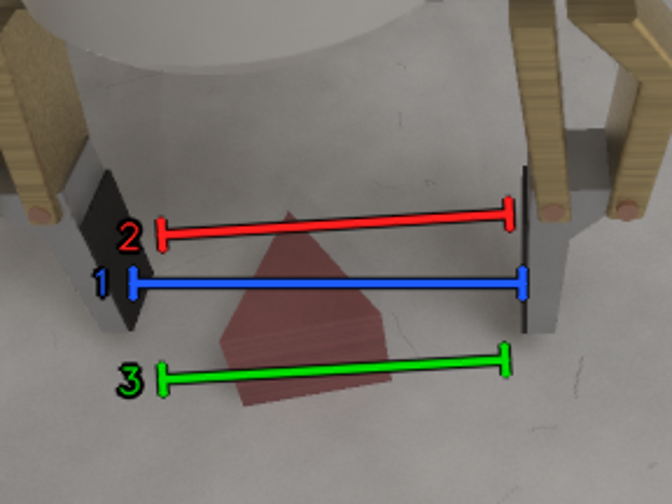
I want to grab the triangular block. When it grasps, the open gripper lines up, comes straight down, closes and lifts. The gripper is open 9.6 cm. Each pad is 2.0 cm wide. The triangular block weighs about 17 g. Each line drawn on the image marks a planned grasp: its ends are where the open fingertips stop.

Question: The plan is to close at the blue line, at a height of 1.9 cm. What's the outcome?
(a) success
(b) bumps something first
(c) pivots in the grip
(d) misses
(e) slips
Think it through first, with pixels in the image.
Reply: Open fingertips: (133, 283) and (522, 283)
Way in: clear.
The fingers overlap it by 0.6 cm from their tips.
Width at the pads: 2.8 cm
Once gripped, the pads press on it about 25° from head-on.
Weight: about 17 g
Center of mass: (305, 320), 0.6 cm horizontally from the middle of where it's gripped
The pads can hold that.
Answer: a
